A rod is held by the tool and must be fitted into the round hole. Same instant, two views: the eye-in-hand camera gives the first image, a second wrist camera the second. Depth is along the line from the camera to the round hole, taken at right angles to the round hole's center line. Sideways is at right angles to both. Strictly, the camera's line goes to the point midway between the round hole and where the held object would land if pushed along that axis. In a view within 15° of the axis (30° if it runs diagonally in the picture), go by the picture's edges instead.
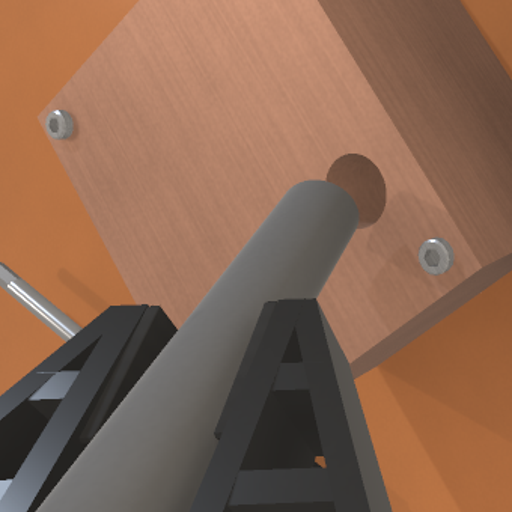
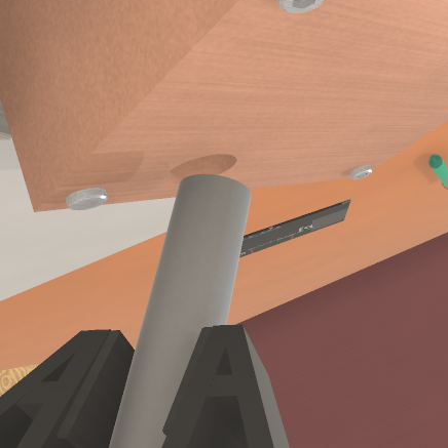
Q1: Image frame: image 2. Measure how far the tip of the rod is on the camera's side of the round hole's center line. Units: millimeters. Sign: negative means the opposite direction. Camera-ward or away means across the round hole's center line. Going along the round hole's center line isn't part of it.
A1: +3.0
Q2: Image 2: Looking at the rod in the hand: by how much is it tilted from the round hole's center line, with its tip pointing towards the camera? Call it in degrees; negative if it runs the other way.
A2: -13
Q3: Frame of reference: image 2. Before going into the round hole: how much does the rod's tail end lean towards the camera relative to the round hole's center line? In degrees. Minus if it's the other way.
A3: +13
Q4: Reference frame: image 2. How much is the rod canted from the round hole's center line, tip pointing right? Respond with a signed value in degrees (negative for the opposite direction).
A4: +26
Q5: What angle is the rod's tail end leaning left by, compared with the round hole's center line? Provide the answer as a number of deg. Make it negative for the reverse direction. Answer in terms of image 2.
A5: +26
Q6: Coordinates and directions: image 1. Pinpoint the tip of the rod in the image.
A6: (320, 213)
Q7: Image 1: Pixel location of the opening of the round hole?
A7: (355, 191)
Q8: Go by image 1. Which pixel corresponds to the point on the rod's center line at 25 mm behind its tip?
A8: (249, 319)
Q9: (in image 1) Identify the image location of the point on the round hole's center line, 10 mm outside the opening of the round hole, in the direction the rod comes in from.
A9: (308, 203)
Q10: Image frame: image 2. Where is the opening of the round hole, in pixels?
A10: (201, 169)
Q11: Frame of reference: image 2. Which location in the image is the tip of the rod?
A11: (216, 190)
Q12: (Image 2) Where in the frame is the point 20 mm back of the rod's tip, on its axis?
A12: (191, 300)
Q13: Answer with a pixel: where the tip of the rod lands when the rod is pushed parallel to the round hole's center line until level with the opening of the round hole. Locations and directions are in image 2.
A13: (205, 162)
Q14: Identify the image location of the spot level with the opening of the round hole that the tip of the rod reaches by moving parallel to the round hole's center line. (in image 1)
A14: (346, 205)
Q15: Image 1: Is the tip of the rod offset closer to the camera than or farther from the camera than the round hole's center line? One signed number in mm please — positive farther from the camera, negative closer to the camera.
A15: +2.5
